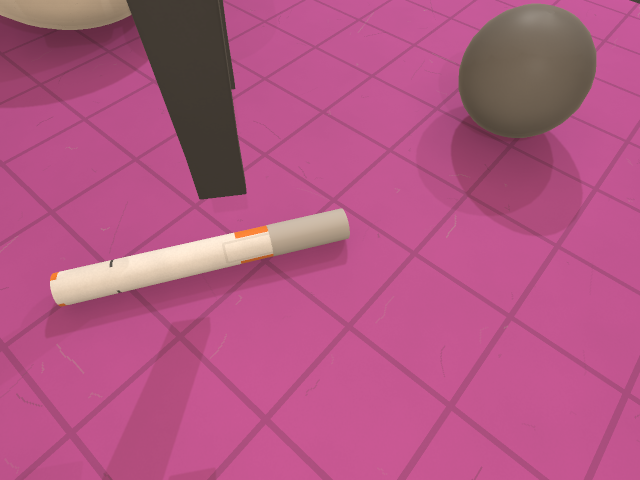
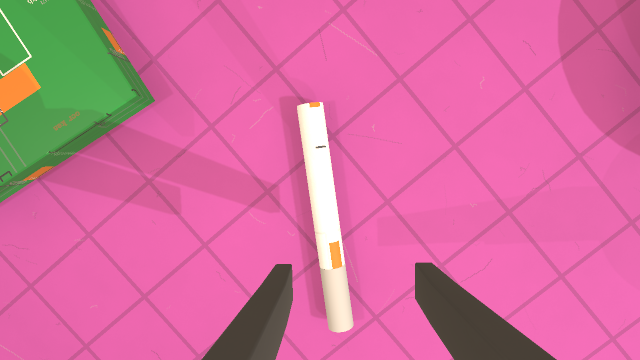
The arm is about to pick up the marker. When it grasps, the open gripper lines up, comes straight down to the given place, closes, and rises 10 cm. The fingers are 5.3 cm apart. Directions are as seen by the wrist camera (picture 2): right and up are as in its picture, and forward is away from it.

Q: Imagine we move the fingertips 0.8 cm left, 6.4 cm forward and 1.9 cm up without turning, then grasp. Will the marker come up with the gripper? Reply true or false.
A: true
